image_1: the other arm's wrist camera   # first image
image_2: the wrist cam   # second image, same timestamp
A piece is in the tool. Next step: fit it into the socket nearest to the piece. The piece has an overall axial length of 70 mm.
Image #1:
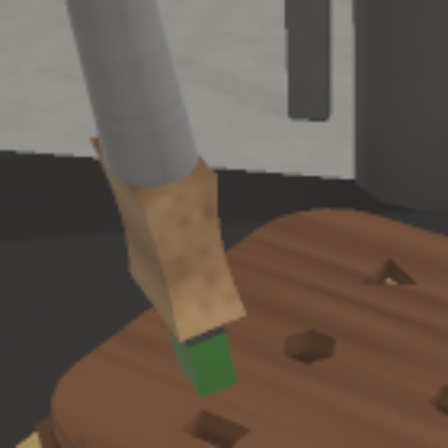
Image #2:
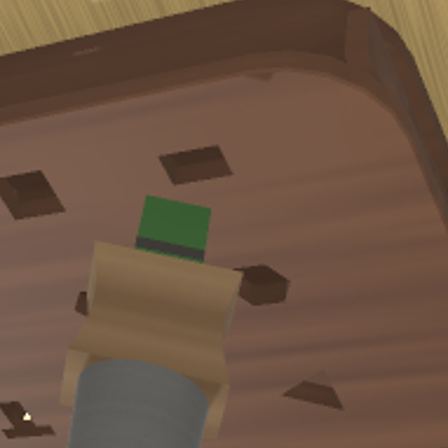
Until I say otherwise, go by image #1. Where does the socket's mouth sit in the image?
[214, 429]
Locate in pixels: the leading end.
[207, 375]
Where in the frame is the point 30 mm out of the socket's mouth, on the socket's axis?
[194, 245]
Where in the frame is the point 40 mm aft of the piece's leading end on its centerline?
[134, 90]
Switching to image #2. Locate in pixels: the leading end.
[175, 216]
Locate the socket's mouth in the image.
[195, 165]
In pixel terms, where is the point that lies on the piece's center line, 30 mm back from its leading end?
[145, 379]
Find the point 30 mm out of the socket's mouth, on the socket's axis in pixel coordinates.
[162, 331]
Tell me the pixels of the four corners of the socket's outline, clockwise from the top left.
[157, 156], [218, 144], [233, 175], [173, 185]
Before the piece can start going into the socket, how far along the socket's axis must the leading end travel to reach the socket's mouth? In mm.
10.9 mm
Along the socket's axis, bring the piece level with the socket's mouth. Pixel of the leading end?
[187, 161]
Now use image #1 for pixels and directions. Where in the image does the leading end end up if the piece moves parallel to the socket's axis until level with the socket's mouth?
[214, 435]
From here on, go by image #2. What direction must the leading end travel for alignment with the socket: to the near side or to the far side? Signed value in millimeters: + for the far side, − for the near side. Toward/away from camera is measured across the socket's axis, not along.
0.5
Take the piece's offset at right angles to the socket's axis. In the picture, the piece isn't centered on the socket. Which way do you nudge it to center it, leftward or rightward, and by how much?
Rightward, 1.2 mm
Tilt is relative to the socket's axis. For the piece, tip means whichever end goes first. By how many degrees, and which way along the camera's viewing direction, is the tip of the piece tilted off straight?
7° away from the camera
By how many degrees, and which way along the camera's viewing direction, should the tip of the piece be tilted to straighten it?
7° toward the camera
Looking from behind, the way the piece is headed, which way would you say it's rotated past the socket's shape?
Clockwise.
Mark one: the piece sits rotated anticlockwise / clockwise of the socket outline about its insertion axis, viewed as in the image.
clockwise
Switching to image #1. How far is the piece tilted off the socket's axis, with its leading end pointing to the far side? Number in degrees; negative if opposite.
1
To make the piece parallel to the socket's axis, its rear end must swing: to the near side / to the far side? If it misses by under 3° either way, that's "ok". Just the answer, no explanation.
ok
